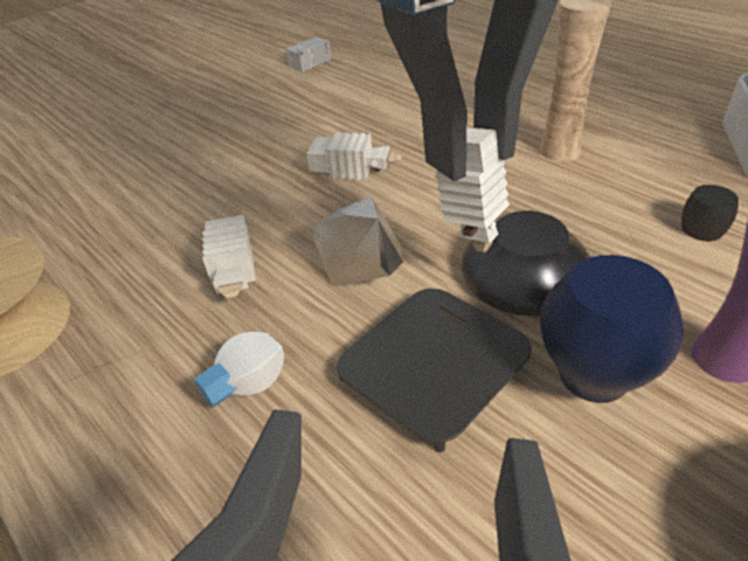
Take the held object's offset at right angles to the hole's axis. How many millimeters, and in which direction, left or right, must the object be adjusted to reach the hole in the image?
12.8 mm, left

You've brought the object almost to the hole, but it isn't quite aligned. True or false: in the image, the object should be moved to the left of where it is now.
True

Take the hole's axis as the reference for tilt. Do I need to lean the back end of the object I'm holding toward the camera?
Yes.

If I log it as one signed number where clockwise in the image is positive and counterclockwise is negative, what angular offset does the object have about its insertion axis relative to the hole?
-6°

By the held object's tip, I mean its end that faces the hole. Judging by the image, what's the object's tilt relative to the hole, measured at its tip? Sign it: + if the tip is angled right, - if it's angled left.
10°

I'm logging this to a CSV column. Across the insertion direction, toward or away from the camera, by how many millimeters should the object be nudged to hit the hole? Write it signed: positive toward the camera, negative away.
27.8

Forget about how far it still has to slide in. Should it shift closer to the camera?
Yes
